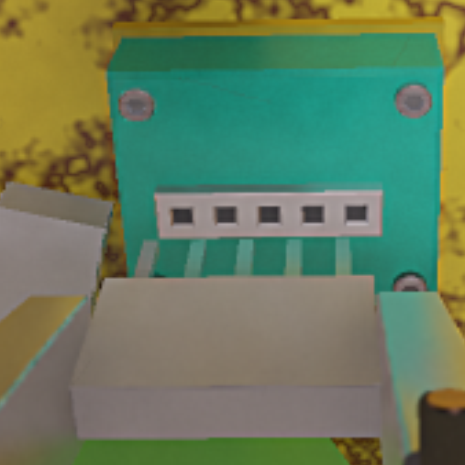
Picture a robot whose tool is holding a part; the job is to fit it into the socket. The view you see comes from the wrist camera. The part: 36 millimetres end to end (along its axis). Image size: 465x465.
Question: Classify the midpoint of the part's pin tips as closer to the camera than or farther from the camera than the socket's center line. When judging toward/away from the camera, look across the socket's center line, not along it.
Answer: Closer

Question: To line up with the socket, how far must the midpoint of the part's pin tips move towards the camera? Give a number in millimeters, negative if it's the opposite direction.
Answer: -4

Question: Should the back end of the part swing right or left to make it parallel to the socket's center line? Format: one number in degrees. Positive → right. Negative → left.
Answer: 0

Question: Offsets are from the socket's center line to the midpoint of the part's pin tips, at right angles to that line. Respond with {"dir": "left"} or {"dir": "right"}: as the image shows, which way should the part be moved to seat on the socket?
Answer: {"dir": "right"}

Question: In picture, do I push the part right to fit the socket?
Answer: Yes

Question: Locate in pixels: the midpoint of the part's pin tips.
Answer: (246, 245)

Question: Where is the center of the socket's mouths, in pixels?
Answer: (269, 216)

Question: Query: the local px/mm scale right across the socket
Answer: 5.5

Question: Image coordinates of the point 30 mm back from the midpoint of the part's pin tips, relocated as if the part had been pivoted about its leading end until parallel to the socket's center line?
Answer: (230, 379)

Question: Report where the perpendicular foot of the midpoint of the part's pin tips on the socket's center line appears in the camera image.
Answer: (264, 267)
